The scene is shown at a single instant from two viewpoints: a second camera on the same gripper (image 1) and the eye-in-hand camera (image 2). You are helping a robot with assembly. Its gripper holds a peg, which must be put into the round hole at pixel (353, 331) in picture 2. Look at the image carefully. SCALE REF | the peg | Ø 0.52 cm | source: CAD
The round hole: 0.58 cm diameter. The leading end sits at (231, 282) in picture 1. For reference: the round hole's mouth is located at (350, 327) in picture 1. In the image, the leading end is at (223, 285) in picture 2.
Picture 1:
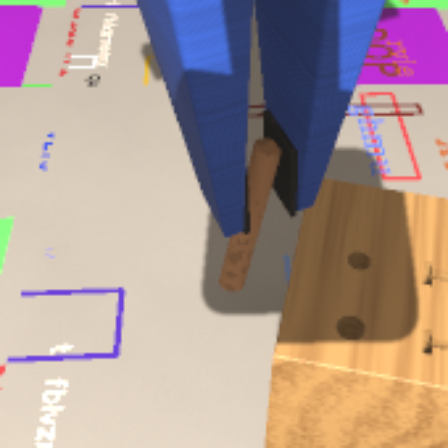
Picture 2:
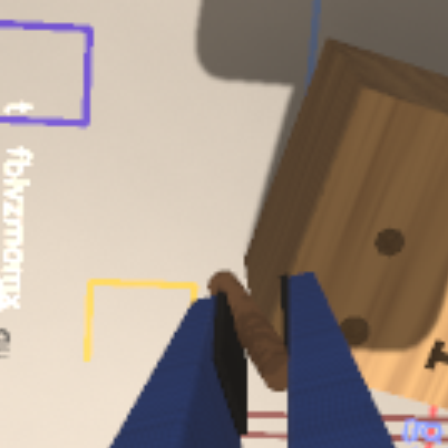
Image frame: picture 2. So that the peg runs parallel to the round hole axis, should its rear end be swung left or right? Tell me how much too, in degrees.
Left, 12°
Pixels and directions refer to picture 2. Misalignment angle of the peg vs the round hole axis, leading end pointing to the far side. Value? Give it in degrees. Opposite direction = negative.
4
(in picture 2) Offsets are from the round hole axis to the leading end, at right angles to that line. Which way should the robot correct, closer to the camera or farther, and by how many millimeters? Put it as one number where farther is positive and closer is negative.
+16 mm
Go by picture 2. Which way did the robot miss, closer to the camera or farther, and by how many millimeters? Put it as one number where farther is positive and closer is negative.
-16 mm
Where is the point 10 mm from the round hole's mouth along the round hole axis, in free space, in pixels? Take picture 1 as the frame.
(356, 296)
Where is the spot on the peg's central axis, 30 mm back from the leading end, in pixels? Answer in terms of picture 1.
(263, 163)
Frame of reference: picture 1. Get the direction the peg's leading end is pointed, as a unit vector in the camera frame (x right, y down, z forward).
[-0.23, 0.84, 0.49]
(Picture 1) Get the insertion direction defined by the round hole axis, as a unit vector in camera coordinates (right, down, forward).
[-0.07, 0.78, 0.62]
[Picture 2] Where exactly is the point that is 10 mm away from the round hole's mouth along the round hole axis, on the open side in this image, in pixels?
(364, 362)
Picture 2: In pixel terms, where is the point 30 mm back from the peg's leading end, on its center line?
(273, 360)
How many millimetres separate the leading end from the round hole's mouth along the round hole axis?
3 mm
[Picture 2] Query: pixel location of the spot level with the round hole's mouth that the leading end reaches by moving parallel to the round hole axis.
(222, 275)
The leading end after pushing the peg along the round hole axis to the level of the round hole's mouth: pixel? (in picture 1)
(231, 293)
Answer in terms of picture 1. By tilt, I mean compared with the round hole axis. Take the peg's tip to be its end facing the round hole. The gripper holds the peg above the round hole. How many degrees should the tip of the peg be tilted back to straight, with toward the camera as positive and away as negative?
-9°
